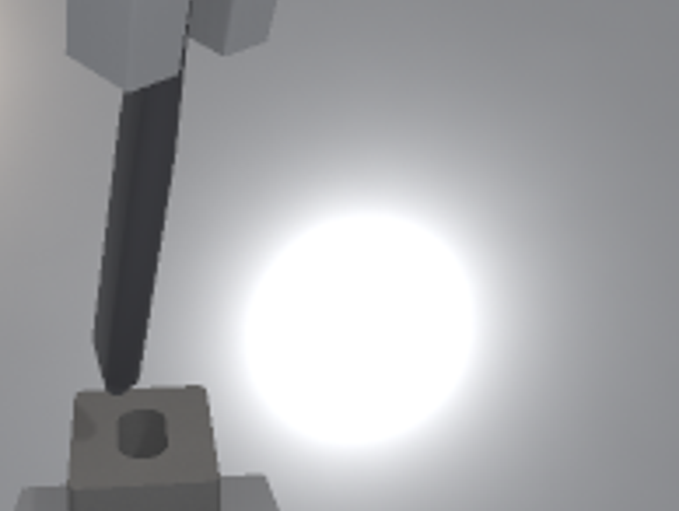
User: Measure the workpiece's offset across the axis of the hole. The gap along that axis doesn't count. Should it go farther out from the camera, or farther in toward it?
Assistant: Farther in toward the camera, 1.9 mm.

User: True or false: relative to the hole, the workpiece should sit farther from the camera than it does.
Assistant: False

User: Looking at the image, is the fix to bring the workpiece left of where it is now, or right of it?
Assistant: The fix is to bring it right.

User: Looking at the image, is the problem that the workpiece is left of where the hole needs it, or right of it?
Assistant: It's left of it.

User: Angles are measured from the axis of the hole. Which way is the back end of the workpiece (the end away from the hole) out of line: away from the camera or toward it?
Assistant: Toward it

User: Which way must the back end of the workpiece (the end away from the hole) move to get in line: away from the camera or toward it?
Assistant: Away from the camera

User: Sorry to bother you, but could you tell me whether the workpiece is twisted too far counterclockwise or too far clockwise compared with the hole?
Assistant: Counterclockwise

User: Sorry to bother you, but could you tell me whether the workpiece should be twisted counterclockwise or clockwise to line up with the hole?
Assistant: Clockwise

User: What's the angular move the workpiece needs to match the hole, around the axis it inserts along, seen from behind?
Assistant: 13.4 degrees clockwise

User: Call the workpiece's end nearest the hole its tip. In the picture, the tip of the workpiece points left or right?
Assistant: left
